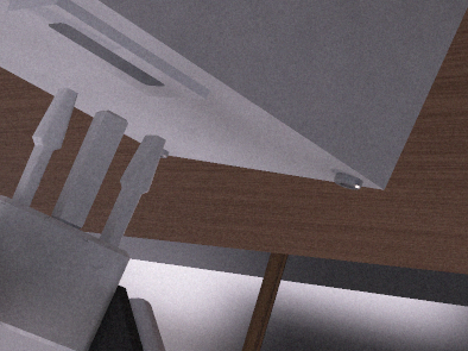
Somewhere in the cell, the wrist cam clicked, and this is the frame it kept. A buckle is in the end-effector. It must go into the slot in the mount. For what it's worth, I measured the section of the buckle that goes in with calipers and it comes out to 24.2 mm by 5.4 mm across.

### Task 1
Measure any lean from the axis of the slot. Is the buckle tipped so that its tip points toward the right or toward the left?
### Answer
Its tip points toward the right.
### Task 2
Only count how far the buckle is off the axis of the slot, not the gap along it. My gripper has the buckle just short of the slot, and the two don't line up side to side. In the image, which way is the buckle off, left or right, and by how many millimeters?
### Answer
Right, 4.9 mm
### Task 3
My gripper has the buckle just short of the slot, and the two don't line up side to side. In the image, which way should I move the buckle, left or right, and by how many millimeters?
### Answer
Left, 4.9 mm
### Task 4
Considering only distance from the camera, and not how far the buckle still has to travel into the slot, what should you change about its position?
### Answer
Move it farther from the camera
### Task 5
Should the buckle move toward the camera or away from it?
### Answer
away
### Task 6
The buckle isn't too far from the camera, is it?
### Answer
No, it isn't.
